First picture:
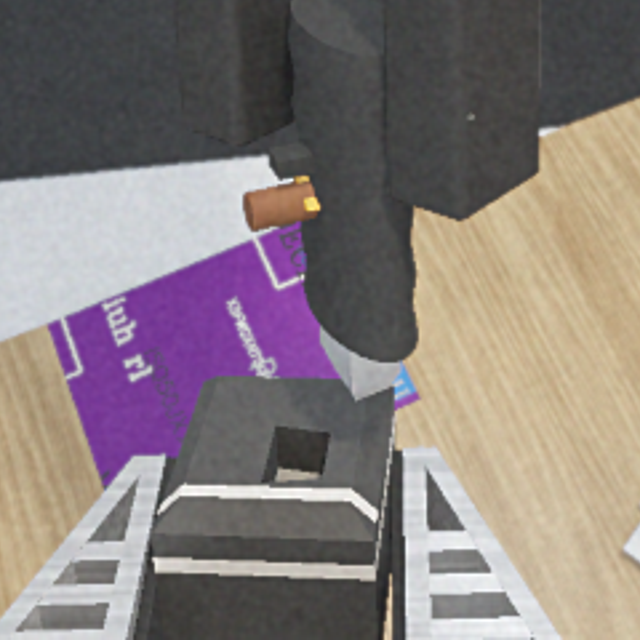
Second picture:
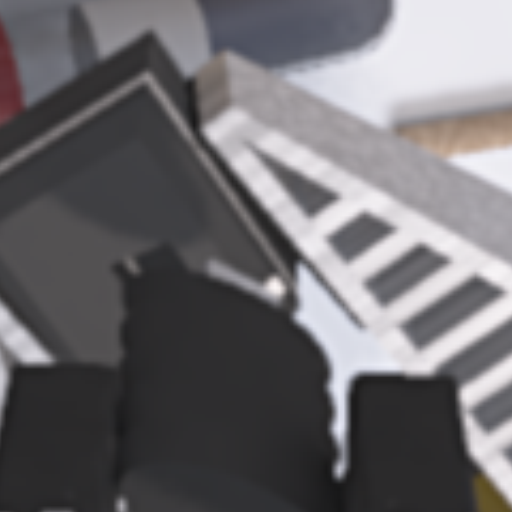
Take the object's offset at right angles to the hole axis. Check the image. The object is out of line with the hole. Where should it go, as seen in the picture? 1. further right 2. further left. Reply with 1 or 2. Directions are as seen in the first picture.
2
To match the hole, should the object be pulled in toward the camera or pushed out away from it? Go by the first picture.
Pushed out
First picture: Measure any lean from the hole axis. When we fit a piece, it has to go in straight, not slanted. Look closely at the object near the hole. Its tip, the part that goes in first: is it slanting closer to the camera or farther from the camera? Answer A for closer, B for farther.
B
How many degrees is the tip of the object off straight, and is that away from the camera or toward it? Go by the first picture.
2°, away from the camera
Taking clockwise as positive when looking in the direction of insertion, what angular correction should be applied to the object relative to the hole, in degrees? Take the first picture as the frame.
27°
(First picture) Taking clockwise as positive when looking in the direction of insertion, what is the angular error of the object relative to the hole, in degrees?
-27°
